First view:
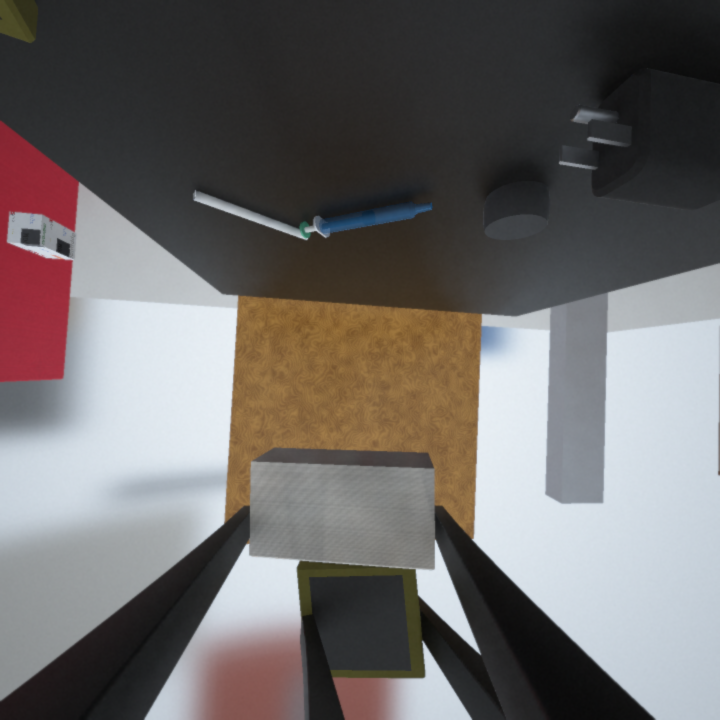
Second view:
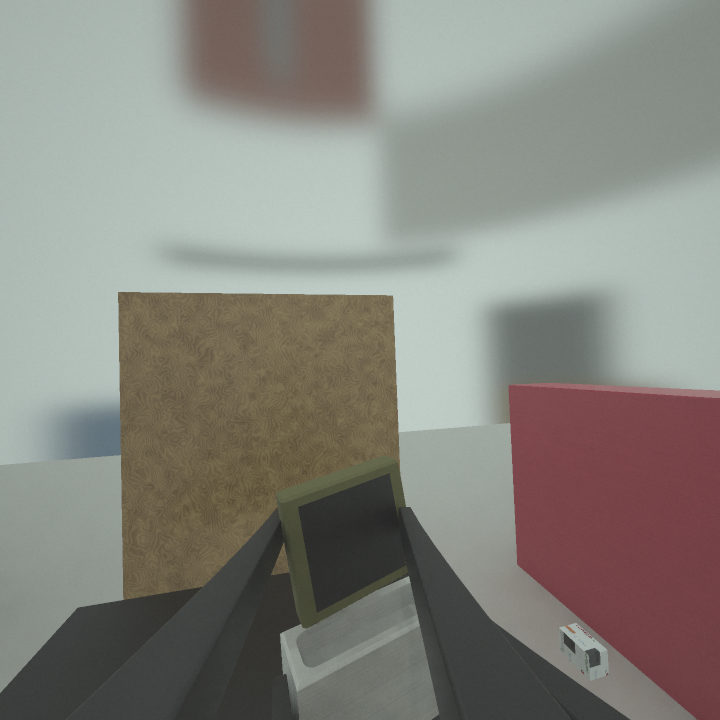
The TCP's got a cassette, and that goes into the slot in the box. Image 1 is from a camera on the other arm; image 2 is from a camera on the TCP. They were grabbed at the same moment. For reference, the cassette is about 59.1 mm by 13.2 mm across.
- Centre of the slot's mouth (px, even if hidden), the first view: (353, 549)
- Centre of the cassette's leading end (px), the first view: (355, 557)
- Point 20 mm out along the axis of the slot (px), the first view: (353, 592)
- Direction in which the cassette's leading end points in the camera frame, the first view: [-0.09, -1.00, 0.01]
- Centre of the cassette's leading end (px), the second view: (360, 590)
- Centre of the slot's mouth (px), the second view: (369, 618)
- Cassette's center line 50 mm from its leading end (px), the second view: (341, 485)
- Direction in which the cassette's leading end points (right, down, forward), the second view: [0.18, 0.98, 0.00]
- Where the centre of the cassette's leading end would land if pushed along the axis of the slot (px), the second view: (361, 607)
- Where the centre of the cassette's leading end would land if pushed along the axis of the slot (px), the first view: (355, 540)
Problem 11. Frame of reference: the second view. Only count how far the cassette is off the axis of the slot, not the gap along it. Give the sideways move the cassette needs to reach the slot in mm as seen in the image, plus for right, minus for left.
+3.2 mm
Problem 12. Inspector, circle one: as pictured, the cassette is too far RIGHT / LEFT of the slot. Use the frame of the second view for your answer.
Left
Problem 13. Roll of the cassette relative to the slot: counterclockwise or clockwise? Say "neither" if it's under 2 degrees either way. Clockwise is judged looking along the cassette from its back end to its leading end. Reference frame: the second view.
neither
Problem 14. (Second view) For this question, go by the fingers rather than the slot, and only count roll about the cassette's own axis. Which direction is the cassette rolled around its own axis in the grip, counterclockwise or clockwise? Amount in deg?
Counterclockwise, 26 degrees
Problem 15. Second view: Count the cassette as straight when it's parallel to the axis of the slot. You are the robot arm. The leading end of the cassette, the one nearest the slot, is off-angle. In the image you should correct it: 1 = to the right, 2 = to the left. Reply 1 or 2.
2
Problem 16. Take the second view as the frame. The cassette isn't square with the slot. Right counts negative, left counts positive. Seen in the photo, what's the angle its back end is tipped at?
6°
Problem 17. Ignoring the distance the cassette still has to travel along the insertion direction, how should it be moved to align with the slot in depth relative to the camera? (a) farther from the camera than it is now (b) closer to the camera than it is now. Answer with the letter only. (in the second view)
b
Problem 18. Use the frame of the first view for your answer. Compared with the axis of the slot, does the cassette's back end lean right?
Yes
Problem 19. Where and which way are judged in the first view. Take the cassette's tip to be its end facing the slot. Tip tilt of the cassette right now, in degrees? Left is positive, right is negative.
+6°
